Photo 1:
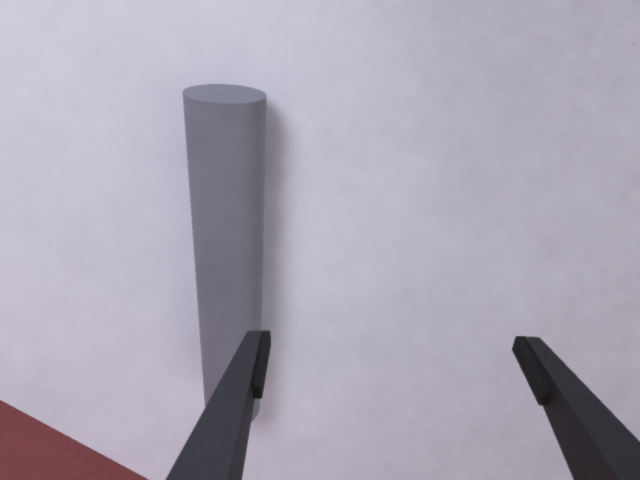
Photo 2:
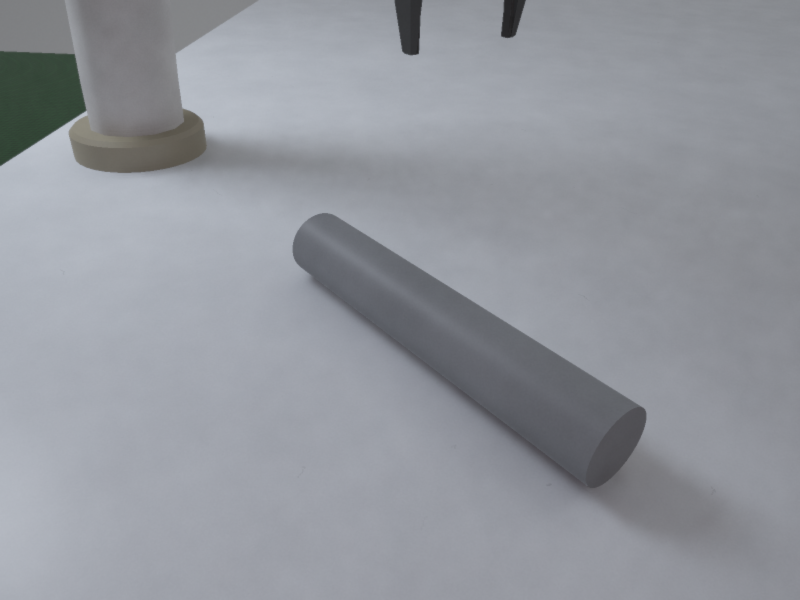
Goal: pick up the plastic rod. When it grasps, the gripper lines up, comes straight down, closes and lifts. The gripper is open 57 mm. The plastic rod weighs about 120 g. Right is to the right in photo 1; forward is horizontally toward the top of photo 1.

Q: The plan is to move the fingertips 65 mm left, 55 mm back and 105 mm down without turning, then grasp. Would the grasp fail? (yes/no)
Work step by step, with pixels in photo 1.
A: Open fingertips: (172, 272) and (285, 274)
Their height above the table: 3 mm
Way in: clear.
The fingers overlap it by 28 mm from their tips.
Width at the pads: 30 mm
Once gripped, the pads press on it about 5° from head-on.
Weight: about 120 g
Center of mass: (229, 282), 4 mm horizontally from the middle of where it's gripped
The pads can hold that.
Answer: no

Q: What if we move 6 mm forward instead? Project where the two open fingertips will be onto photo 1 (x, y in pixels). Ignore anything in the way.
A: (269, 318) and (518, 323)

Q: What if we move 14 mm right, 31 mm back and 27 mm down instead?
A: (329, 353) and (506, 357)

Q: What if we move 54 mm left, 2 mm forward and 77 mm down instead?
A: (155, 192) and (303, 194)

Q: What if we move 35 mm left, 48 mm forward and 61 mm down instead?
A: (168, 75) and (357, 78)

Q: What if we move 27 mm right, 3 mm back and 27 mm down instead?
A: (376, 281) and (573, 285)

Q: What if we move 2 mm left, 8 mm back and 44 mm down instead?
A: (283, 261) and (455, 265)

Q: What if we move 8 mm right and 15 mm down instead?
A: (306, 297) and (522, 302)
